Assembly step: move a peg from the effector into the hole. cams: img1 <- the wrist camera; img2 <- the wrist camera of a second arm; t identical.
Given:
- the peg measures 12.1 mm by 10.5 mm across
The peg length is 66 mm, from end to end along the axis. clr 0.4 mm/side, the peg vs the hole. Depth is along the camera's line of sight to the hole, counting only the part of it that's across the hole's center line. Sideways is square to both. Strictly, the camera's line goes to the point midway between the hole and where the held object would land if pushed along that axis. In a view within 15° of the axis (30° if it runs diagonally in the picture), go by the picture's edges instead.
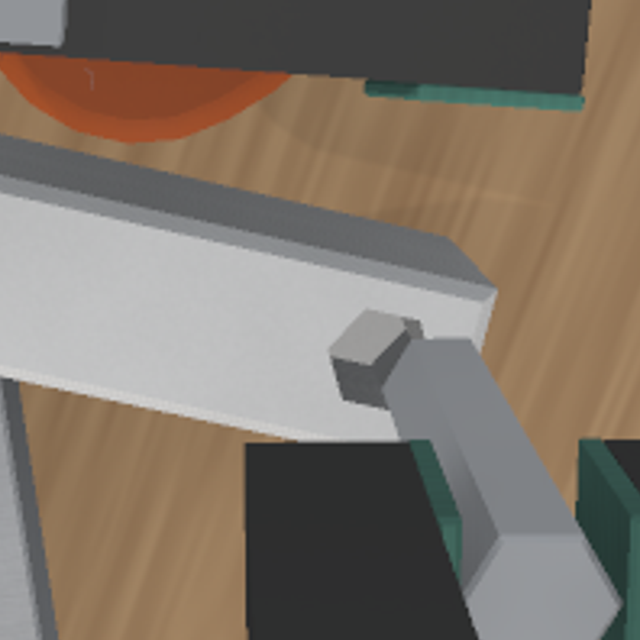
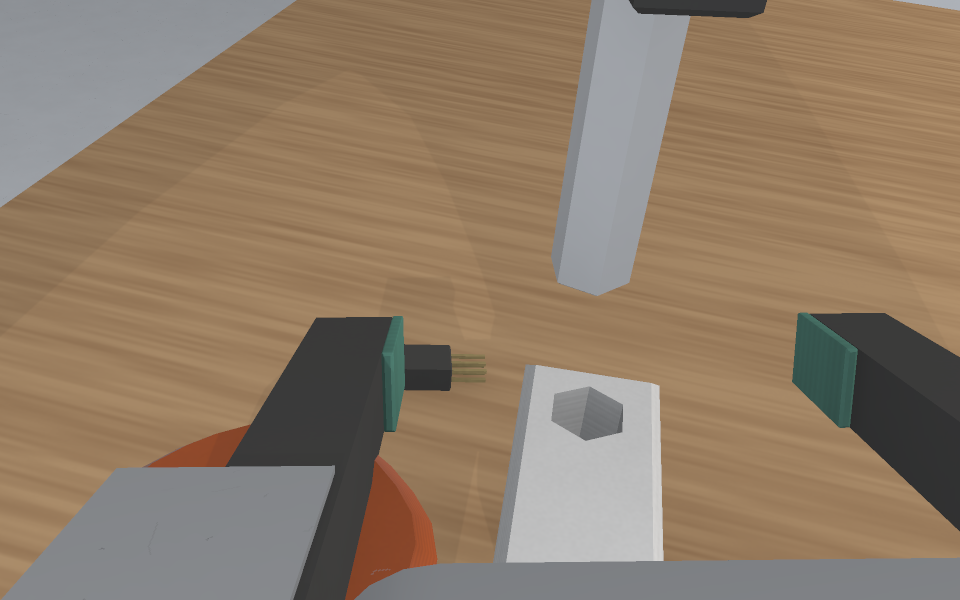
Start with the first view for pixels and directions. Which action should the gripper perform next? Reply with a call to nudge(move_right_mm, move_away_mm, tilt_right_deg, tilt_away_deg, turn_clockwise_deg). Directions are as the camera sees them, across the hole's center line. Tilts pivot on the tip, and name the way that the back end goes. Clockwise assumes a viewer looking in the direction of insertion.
nudge(-4.0, 1.3, 2, 2, 14)
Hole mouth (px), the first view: (381, 360)
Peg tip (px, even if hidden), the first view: (439, 386)
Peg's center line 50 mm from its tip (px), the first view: (507, 535)
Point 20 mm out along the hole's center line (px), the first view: (405, 404)
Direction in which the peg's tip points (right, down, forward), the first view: [-0.01, -0.25, 0.97]
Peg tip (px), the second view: (589, 272)
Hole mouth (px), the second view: (587, 412)
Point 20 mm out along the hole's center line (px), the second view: (608, 312)
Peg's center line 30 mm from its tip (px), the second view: (625, 81)
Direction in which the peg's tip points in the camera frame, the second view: [-0.08, 0.78, 0.63]
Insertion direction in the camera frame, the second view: [-0.08, 0.81, 0.58]
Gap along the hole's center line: 25 mm
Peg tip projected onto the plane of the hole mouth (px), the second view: (565, 401)
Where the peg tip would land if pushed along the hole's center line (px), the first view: (404, 333)
